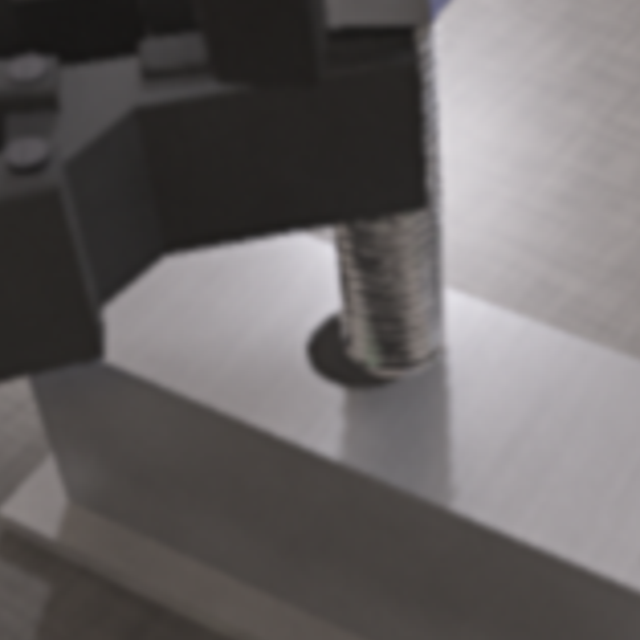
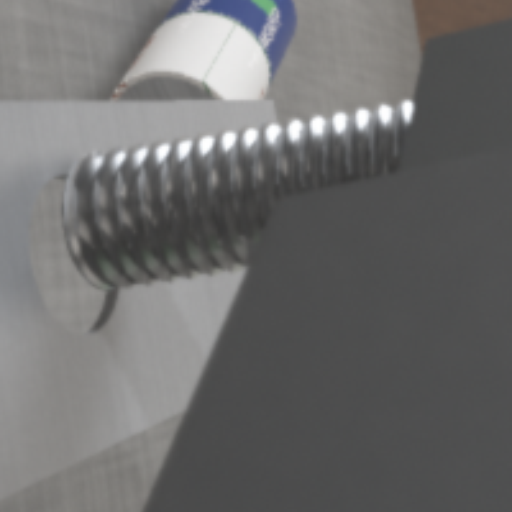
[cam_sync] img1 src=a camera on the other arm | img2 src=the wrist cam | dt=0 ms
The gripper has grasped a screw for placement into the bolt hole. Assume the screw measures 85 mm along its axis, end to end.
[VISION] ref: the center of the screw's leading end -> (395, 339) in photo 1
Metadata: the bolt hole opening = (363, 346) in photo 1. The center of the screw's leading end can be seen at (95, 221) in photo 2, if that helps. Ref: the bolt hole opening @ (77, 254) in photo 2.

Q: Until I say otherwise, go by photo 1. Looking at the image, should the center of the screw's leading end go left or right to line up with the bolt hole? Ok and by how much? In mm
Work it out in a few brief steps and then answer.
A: Tip at (395, 339), bolt hole at (363, 346)
Gap along the axis ≈ 0.6 mm
Pushed straight in, it lands at (395, 342)
Its miss has a component of 32.6 px right
Scale that way ≈ 6.54 px/mm
Offset = 32.6 / 6.54 = 5.0 mm
Answer: 5.0 mm left

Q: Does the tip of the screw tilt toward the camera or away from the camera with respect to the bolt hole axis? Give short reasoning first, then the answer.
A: Tip at (395, 339)
50 mm back along its center line: (379, 91)
If it were straight, that would be at (375, 75)
The difference has a component of 14.8 px toward the camera
At about 4.72 px/mm, that's 14.8 / 4.72 = 3.1 mm
Its back end leans asin(3.1 / 50) = 4° that way, so its tip points away from the camera
Answer: away
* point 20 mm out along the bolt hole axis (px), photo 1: (353, 251)
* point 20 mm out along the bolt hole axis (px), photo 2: (246, 219)
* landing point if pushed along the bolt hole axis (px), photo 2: (91, 222)
